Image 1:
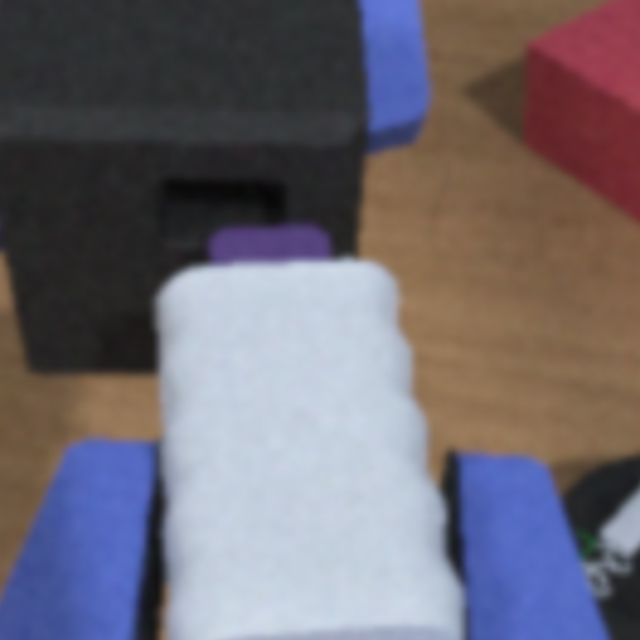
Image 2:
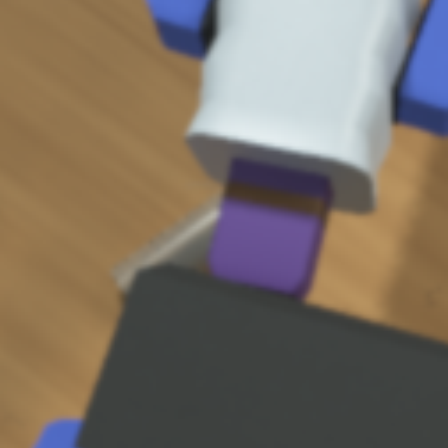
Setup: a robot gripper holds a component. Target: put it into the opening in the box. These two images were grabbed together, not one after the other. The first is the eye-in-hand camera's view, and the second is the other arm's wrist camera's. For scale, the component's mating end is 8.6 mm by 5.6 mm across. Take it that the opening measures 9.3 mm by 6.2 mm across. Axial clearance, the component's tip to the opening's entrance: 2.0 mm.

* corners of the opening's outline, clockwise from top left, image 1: (157, 181), (287, 183), (285, 246), (161, 244)
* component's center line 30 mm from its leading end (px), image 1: (306, 579)
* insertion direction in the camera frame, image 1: [-0.04, -0.79, 0.61]
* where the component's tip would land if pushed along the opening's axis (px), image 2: (249, 312)
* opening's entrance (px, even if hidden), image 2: (283, 316)
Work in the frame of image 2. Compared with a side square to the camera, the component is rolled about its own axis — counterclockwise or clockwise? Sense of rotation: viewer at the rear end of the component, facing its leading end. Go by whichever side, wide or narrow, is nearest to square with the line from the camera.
clockwise
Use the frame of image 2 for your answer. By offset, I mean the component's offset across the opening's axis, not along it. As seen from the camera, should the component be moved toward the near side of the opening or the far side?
near
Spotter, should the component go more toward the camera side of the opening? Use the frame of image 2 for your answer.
Yes
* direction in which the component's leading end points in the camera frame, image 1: [-0.12, -0.73, 0.68]
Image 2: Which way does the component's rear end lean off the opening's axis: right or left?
left
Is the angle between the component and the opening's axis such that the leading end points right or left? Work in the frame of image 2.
right
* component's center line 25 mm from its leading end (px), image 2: (322, 16)
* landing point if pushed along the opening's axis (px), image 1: (268, 233)
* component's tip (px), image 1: (268, 252)
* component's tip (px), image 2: (256, 290)
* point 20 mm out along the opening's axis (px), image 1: (217, 429)
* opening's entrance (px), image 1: (223, 214)
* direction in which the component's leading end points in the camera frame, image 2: [-0.23, 0.97, -0.07]
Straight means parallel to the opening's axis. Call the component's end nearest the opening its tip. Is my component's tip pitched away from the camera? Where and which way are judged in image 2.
Yes.
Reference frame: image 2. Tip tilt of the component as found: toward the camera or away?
As found, the tip is tilted 4.2° away from the camera.
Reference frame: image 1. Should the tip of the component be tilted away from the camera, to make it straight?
No
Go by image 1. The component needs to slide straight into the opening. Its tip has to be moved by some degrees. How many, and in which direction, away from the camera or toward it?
5.2 degrees, toward the camera.
